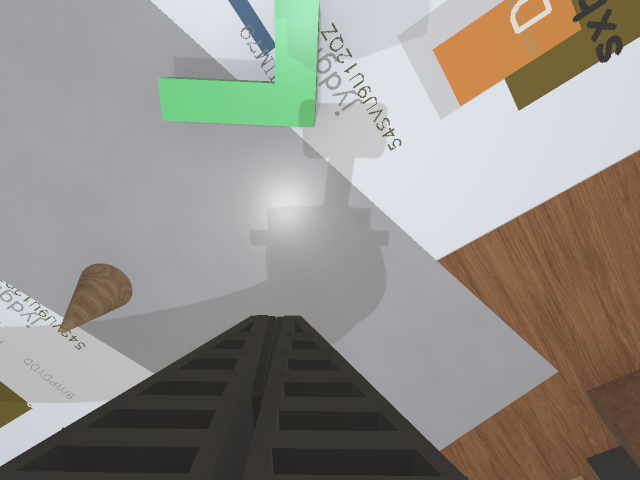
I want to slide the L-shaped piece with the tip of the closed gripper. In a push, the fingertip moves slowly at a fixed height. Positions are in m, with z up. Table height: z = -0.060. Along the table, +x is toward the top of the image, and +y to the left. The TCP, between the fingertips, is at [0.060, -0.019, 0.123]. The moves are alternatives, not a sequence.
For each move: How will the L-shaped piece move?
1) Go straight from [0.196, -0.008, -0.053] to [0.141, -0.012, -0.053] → It slides, and turns clockwise by about 15° (seen from above).
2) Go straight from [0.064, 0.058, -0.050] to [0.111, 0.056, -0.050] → It slides, and turns clockwise by about 20° (seen from above).
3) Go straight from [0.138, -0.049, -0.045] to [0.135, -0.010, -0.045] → It slides, and turns counterclockwise by about 10° (seen from above).
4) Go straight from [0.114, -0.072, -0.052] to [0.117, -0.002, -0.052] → It slides along with almost no turn.
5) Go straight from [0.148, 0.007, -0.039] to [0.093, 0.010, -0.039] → It slides along with almost no turn.
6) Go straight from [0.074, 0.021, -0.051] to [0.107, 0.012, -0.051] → It slides along with almost no turn.
